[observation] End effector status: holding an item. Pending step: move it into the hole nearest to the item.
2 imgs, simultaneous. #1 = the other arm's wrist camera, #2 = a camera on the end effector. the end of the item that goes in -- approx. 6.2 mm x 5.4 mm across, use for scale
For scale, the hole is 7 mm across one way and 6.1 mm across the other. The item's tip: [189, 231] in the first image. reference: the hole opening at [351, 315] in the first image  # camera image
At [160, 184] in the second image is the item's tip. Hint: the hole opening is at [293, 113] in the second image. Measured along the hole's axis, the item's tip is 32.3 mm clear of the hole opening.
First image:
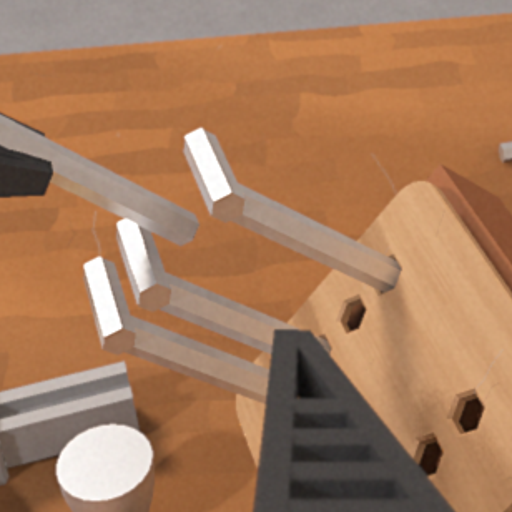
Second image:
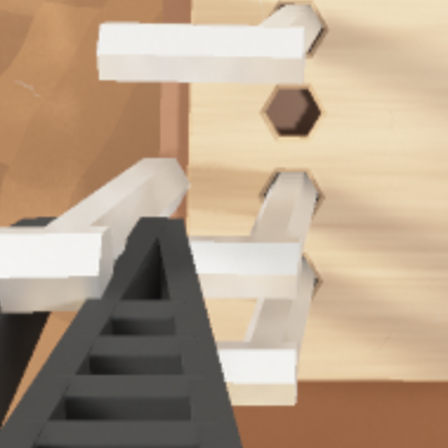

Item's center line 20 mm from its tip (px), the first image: [100, 186]
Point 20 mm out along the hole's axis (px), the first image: [270, 279]
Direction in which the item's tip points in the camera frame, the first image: [0.70, 0.44, 0.57]
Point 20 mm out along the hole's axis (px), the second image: [282, 134]
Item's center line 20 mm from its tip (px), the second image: [126, 213]
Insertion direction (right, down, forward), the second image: [-0.06, -0.01, 1.00]
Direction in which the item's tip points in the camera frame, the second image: [-0.06, 0.02, 1.00]
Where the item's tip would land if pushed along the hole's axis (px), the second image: [199, 140]
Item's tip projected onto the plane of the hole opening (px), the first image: [319, 289]
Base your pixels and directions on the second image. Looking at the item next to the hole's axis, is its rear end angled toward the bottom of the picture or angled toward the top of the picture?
Up
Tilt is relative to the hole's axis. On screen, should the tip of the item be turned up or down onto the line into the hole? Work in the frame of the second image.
up
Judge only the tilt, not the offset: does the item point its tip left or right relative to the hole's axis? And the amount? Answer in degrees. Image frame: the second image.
0°
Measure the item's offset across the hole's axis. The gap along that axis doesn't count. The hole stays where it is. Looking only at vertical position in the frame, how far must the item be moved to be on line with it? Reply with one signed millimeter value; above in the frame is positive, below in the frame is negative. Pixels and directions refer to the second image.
+3.3 mm
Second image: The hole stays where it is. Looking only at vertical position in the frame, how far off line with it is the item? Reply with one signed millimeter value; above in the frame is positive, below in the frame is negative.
-3.3 mm
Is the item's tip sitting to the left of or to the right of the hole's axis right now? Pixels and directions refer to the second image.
Left
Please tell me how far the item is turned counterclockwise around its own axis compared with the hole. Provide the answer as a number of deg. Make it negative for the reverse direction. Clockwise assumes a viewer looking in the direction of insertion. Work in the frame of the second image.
2
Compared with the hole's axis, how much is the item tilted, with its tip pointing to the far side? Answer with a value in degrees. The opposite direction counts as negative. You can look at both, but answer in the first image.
1
